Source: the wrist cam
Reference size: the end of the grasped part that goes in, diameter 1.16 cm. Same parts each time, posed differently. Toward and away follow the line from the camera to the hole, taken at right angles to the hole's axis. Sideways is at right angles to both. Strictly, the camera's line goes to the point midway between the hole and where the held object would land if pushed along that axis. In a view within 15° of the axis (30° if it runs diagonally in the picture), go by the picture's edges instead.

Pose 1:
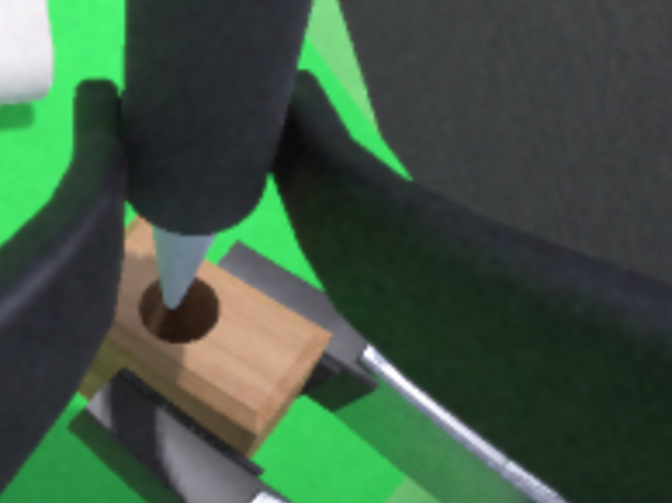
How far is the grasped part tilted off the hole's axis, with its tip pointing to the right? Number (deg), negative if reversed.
-0.2

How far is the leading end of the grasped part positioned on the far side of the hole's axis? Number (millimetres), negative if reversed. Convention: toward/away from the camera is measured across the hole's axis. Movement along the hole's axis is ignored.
0.5

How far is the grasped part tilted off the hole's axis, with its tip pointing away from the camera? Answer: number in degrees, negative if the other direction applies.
0.0

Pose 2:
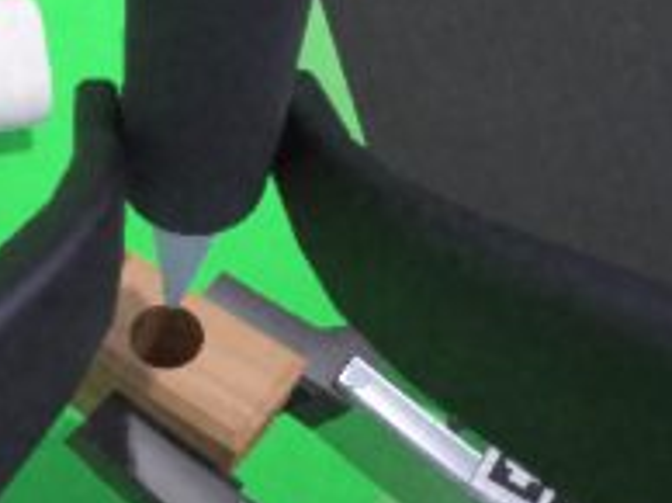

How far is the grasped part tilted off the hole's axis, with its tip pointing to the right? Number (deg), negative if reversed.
0.0

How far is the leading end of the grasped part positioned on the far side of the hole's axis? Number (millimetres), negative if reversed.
0.0

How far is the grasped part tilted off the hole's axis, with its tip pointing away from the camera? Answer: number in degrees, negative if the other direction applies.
0.0

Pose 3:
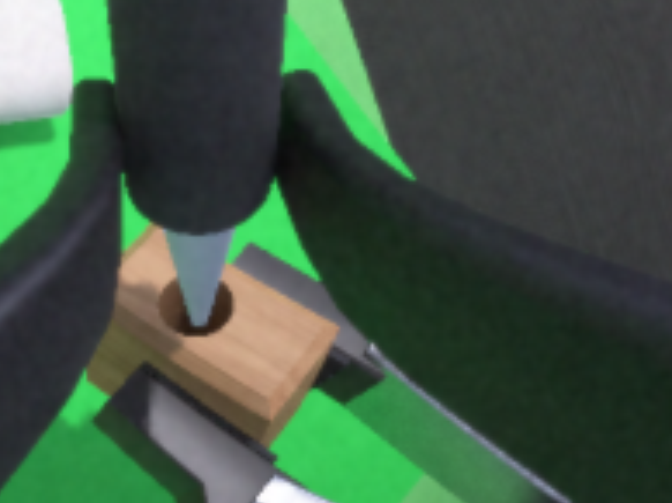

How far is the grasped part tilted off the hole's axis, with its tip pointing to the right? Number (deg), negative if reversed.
4.0

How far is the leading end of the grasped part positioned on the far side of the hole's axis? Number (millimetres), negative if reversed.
-7.4

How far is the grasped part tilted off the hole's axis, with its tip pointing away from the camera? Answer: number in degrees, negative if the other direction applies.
-2.7

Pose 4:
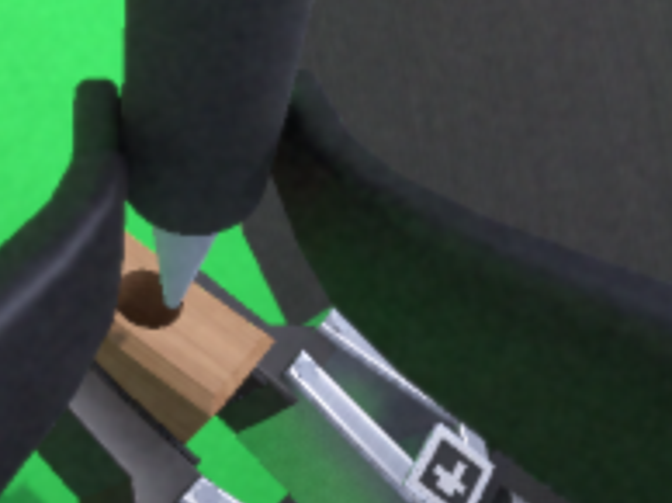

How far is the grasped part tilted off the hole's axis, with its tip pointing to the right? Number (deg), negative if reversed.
9.6

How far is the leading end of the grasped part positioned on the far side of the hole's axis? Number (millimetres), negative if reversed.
-7.7

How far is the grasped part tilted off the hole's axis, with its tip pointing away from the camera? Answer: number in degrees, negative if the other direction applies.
14.1
